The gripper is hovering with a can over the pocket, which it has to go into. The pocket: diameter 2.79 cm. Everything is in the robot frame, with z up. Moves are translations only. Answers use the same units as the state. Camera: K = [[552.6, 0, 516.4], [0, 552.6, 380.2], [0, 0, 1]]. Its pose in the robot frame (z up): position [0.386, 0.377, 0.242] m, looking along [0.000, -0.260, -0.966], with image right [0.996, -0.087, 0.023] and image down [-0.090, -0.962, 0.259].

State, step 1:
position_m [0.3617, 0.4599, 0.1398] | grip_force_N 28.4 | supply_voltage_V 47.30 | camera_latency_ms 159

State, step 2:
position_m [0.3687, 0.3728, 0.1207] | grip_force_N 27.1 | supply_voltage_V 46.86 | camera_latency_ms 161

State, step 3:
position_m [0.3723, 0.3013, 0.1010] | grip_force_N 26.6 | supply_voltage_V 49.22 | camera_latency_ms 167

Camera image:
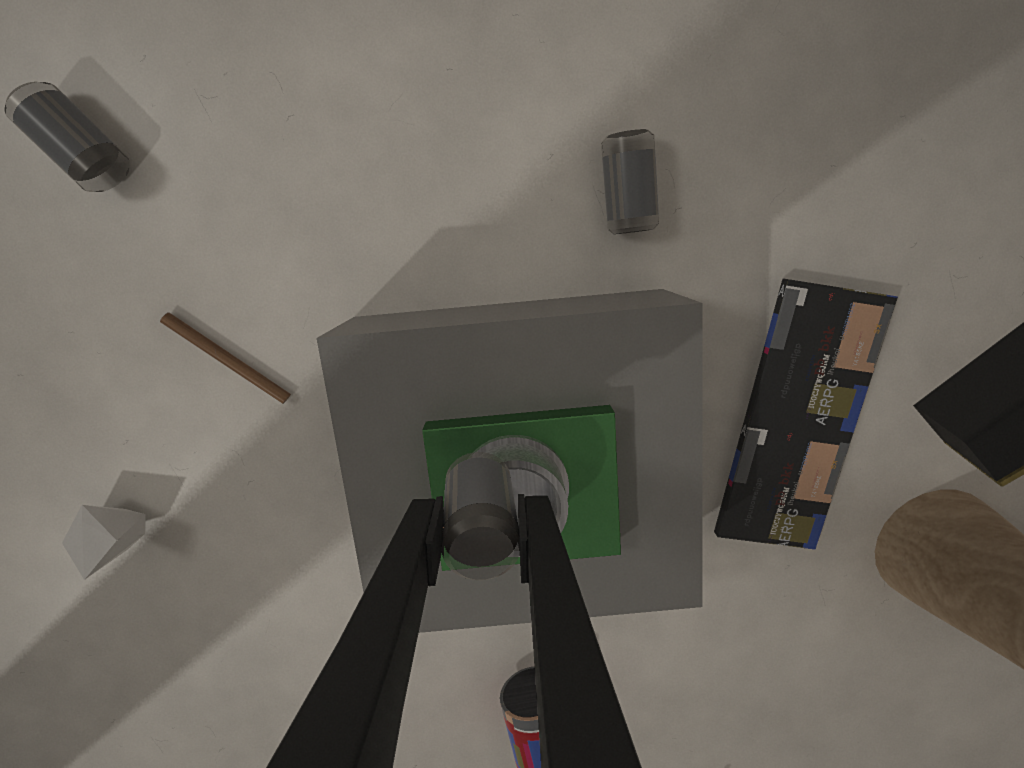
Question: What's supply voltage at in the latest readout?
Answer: 49.22 V
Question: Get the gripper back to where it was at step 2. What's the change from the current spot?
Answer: [-0.0036, 0.0715, 0.0197]
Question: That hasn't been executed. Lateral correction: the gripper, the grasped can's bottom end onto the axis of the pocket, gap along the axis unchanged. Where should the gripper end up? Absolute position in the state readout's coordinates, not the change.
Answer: [0.3829, 0.2877, 0.1010]
